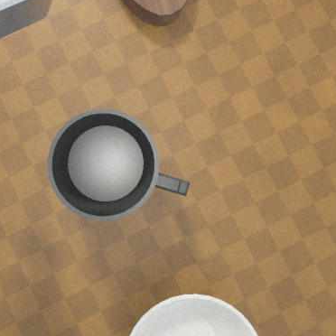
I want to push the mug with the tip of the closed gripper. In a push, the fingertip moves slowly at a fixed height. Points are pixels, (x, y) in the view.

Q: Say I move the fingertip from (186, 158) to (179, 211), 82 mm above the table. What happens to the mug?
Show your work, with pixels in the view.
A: In the view, it goes mostly down.
The center of mass is at (111, 165).
The push's line passes right of the center of mass.
Pushing down, right of the center of mass, turns it clockwise.
Answer: It slides, and turns clockwise by about 30° (seen from above).
